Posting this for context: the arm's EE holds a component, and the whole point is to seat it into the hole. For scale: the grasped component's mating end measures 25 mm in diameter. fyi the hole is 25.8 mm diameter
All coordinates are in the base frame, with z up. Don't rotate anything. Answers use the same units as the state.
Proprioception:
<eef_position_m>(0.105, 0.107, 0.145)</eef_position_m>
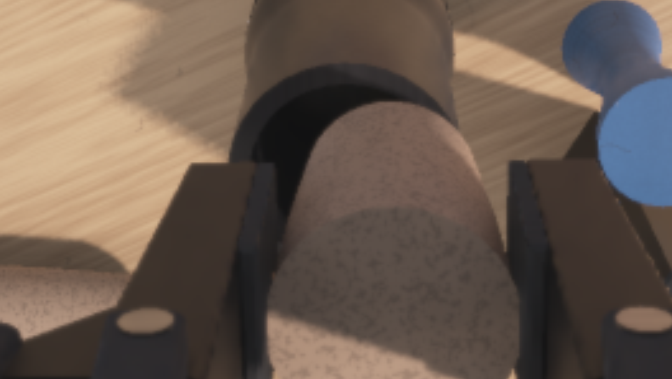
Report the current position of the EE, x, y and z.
(0.105, 0.107, 0.145)
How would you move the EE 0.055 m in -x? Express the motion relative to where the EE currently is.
(-0.055, 0.000, 0.000)
